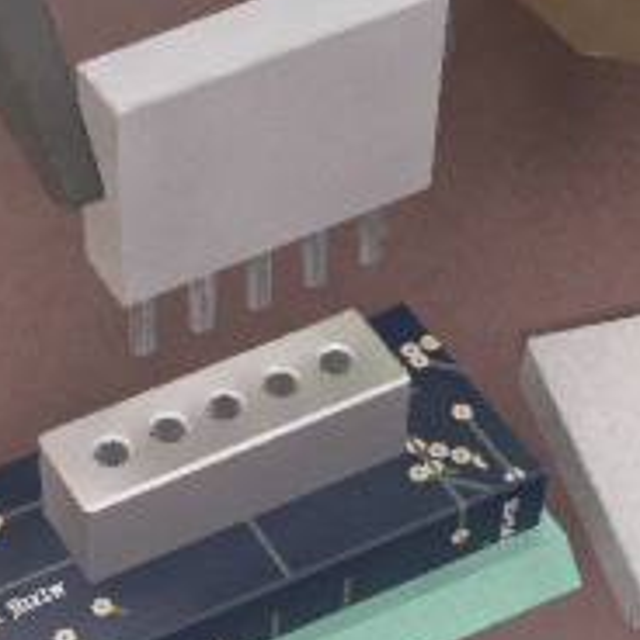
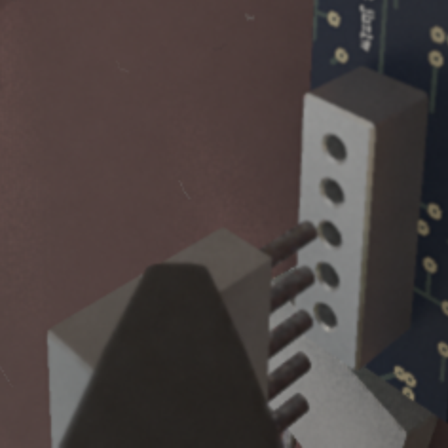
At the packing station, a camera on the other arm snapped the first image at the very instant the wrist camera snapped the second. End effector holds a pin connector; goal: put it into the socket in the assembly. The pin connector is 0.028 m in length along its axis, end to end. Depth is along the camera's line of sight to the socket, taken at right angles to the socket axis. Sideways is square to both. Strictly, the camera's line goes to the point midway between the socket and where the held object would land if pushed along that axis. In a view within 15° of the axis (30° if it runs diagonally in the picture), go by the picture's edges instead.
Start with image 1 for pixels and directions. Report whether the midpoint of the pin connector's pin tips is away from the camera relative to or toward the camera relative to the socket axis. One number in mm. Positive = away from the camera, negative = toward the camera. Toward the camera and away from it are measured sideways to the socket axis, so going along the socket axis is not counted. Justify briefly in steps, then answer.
Image 1: leading end at (256, 300), socket at (224, 404)
Image 2: leading end at (305, 318), socket at (329, 235)
Let g be the gap along the axis, d the offset away from image 1's camera, and s the offset to the right in image 1
s ≈ 2.4 mm
In image 1 it looks 8.3 mm out along the axis: 0.66 g + 0.76 d - 0.01 s = 8.3
In image 2 it looks 6.4 mm out along the axis: 0.76 g - 0.12 d + 0.64 s = 6.4
Solving: g = 7.1 mm, d = 4.7 mm
Final answer: 4.7

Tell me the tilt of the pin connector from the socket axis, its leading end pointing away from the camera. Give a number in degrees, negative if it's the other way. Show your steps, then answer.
If it were straight, the pin connector would be seen about 43° from end-on
It's seen about 43° from end-on
Its rear end leans 43 - 43 = 0°
Final answer: 0

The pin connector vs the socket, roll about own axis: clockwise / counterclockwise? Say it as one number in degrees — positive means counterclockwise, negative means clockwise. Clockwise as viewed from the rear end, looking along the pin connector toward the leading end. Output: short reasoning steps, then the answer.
Across its leading end, its midline runs from (131, 350) to (379, 251)
Matched to the socket, that would run from (131, 350) to (379, 251)
So it's rolled about 0°
Final answer: 0

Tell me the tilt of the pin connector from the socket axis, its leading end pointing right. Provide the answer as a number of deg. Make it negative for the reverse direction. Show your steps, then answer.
Leading end at (256, 300)
20 mm back along its center line: (261, 113)
If it were straight, that would be at (261, 113)
The difference has a component of 0.0 px left
At about 13.85 px/mm, that's 0.0 / 13.85 = 0.0 mm
Its rear end leans asin(0.0 / 20) = 0° that way
Final answer: 0
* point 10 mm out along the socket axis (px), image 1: (225, 320)
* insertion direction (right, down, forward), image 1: [0.10, 0.66, 0.74]
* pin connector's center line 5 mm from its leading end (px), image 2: (271, 343)
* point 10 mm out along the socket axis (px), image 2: (264, 278)
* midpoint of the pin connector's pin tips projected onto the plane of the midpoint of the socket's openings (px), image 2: (350, 286)
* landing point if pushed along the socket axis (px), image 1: (255, 360)
